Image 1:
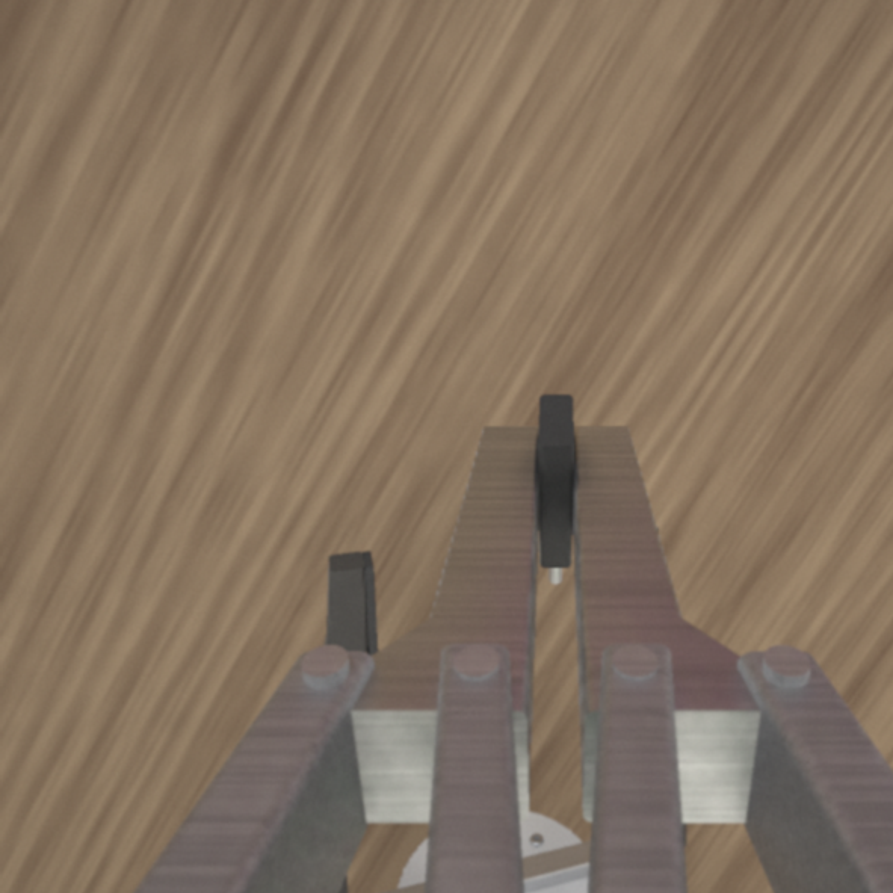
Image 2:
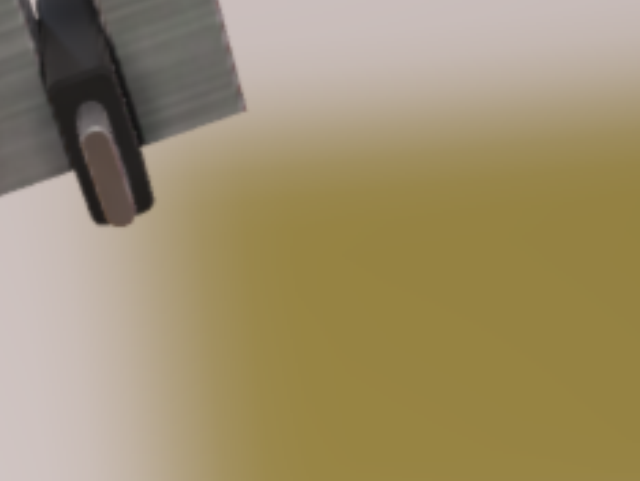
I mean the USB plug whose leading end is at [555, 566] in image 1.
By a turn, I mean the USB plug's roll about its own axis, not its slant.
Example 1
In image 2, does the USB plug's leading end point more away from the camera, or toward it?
Toward
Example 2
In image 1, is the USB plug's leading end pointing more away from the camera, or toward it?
Away
